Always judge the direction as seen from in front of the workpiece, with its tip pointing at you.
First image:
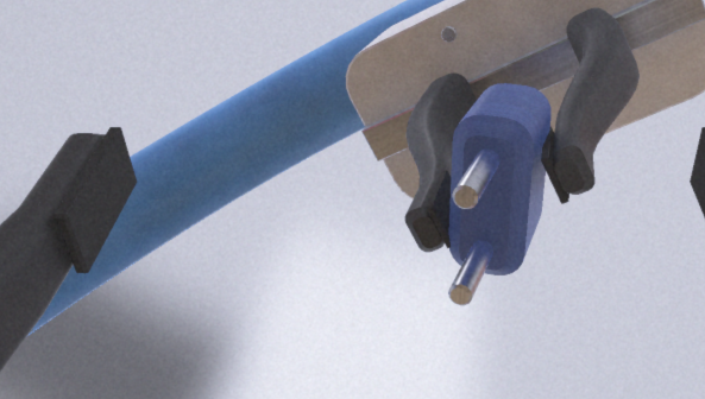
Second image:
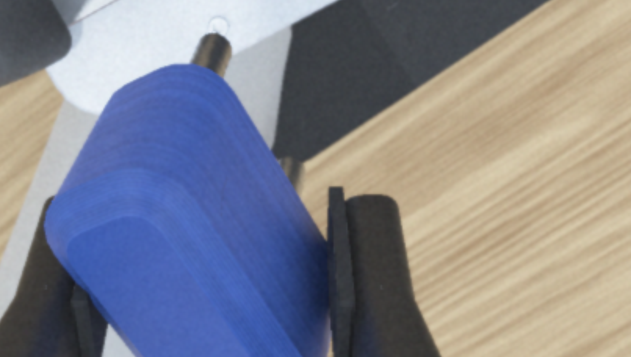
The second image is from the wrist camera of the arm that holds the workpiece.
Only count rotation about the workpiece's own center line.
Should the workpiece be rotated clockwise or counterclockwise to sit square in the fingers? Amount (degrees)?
29° counterclockwise

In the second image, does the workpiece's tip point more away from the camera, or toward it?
away

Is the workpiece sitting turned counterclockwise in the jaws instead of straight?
no
